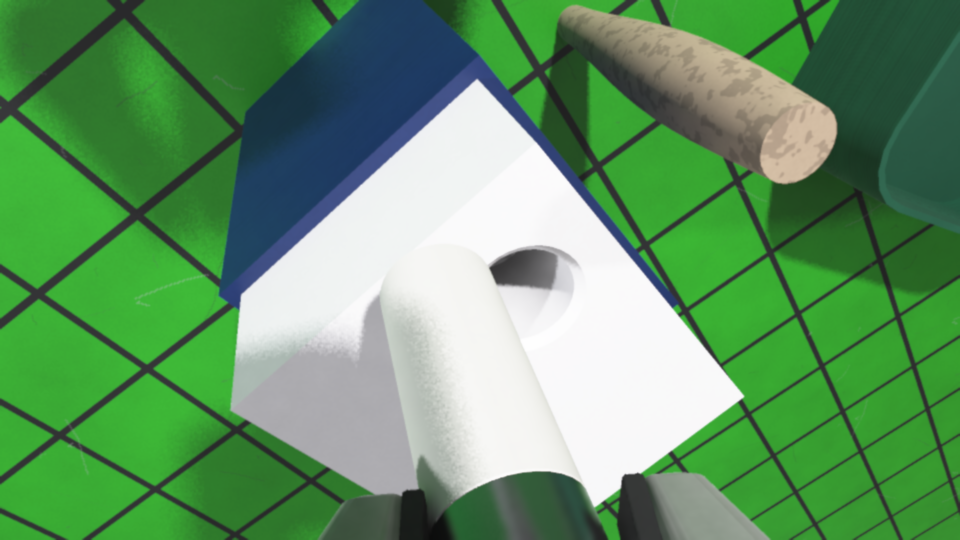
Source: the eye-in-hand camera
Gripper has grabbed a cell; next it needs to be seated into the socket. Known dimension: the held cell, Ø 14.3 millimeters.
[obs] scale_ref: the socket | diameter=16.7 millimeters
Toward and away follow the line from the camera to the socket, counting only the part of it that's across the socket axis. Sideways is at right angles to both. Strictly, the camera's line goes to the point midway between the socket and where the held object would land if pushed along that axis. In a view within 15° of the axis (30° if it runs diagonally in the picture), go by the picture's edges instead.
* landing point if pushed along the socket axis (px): (420, 245)
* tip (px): (436, 289)
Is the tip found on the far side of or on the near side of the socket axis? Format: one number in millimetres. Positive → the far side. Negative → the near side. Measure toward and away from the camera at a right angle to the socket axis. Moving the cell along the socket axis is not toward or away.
-17
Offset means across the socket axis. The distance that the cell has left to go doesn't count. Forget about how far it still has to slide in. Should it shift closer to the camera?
No
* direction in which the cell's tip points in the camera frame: [-0.24, -0.59, 0.77]
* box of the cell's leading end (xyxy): [379, 241, 490, 332]
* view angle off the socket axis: 38 deg
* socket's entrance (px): (526, 301)
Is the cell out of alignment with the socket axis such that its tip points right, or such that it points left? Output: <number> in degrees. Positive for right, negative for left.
2
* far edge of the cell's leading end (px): (456, 326)
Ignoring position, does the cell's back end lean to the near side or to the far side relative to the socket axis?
far side
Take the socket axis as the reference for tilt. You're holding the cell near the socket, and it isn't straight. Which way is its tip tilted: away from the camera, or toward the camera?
toward
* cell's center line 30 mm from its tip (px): (499, 486)
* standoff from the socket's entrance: 12 mm
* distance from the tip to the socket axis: 20 mm
